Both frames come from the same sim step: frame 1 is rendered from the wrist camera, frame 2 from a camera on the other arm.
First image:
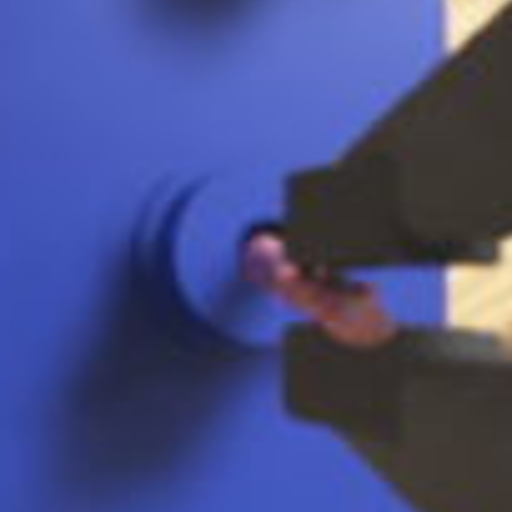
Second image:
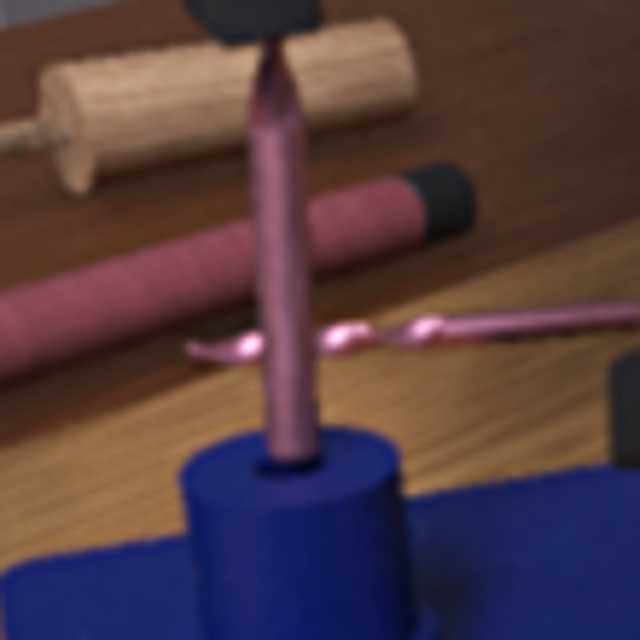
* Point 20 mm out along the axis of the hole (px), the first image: (306, 245)
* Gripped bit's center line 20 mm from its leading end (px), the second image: (282, 246)
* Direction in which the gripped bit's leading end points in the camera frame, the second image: [-0.01, 0.93, 0.36]
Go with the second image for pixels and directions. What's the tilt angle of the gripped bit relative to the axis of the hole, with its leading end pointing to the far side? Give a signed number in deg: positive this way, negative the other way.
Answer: -6
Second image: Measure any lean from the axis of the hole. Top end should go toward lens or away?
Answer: toward
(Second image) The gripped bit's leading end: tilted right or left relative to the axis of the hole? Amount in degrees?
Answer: Left, 4°
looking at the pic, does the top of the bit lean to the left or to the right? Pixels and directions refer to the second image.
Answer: right
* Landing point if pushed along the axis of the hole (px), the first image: (261, 260)
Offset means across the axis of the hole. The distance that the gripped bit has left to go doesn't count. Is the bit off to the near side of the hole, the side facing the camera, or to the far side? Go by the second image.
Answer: far
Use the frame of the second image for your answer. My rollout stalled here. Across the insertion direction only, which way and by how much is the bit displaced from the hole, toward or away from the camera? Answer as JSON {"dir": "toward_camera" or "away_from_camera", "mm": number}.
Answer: {"dir": "away_from_camera", "mm": 1}
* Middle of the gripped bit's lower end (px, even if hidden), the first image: (262, 260)
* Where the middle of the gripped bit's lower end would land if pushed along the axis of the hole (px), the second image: (294, 458)
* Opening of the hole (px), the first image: (267, 250)
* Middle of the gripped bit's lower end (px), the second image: (294, 454)
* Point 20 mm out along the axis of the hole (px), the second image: (263, 260)
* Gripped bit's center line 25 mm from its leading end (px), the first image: (291, 276)
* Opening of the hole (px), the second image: (290, 463)
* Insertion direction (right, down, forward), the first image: [-0.24, 0.00, 0.97]
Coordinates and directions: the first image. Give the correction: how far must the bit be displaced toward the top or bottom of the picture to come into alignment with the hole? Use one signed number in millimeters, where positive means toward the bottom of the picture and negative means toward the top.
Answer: -1 mm
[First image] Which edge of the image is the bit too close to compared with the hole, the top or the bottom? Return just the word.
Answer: bottom
